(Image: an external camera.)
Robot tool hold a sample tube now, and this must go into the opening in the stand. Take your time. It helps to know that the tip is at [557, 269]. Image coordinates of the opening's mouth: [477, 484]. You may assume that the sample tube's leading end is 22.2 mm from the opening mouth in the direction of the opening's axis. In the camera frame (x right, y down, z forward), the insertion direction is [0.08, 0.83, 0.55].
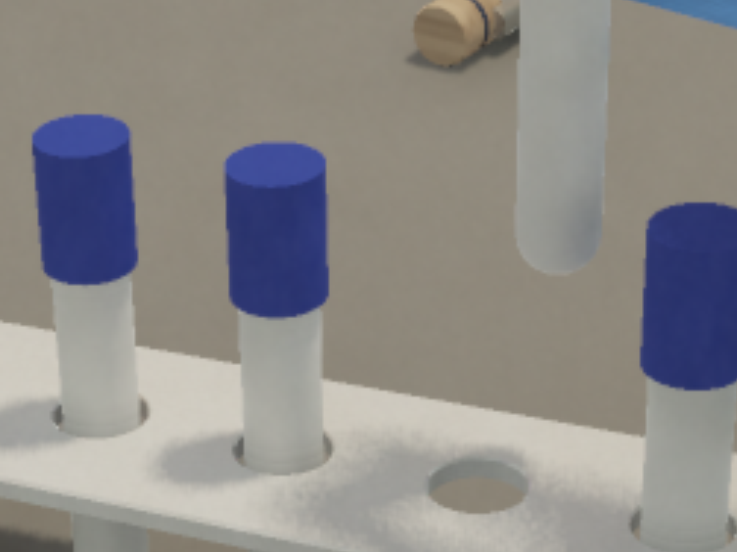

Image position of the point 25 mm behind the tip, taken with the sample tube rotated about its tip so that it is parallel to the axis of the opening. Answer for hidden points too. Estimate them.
[564, 40]
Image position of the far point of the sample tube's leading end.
[557, 260]
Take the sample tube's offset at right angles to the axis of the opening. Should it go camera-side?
Yes.
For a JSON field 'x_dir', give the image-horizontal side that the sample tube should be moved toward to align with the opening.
left
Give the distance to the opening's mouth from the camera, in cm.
29.8 cm
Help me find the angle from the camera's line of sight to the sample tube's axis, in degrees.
62.0°
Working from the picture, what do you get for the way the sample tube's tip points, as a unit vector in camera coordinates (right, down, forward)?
[0.08, 0.83, 0.55]
